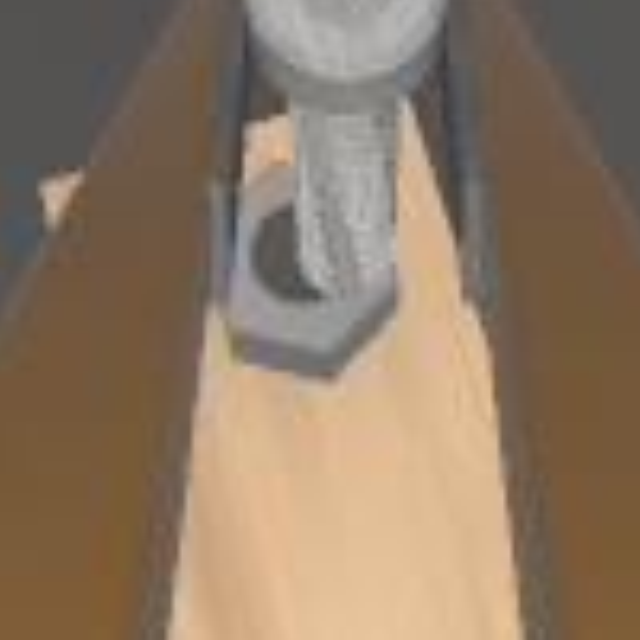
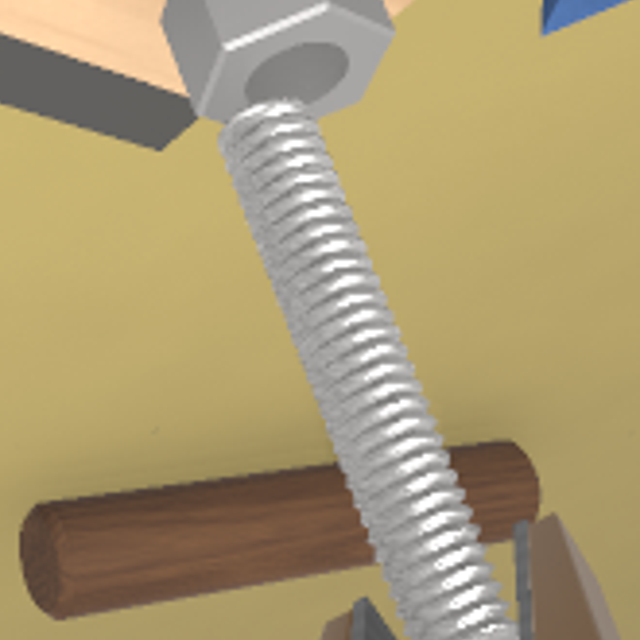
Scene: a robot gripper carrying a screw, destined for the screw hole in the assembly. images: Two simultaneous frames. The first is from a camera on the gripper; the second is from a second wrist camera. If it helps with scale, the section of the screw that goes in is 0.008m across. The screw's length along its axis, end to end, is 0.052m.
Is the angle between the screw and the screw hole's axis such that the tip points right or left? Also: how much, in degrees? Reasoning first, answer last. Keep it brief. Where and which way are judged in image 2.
Tip at (264, 126)
30 mm back along its center line: (399, 472)
If it were straight, that would be at (399, 472)
The difference has a component of 0.0 px right
At about 13.67 px/mm, that's 0.0 / 13.67 = 0.0 mm
Its back end leans asin(0.0 / 30) = 0° that way
Answer: 0°
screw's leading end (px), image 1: (345, 250)
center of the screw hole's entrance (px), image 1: (301, 252)
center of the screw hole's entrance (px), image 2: (297, 77)
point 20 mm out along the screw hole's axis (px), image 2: (386, 302)
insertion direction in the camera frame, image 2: [-0.35, -0.91, 0.22]
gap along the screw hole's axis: 2.7 mm
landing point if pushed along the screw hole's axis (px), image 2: (253, 97)
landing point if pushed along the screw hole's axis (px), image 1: (345, 261)

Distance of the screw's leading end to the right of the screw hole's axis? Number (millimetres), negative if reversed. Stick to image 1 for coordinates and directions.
3.6

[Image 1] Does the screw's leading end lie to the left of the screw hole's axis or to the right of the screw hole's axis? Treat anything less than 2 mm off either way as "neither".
right

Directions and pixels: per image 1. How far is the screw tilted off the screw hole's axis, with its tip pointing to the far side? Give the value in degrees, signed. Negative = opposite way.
0
